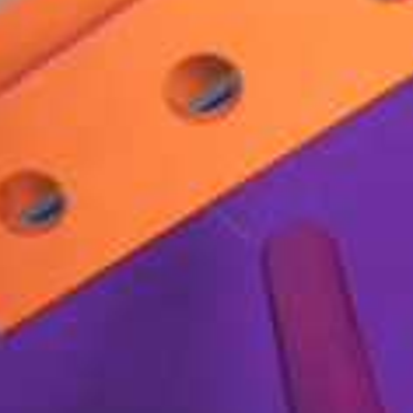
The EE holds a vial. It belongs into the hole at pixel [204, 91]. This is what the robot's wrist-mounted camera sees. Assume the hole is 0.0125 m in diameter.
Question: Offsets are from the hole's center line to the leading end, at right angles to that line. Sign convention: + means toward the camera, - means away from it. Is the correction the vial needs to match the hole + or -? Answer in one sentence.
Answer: The correction is +.

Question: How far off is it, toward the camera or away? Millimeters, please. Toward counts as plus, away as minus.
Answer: -12.0 mm

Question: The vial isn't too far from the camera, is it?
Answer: Yes, it is.

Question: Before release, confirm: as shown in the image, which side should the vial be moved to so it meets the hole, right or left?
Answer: Left
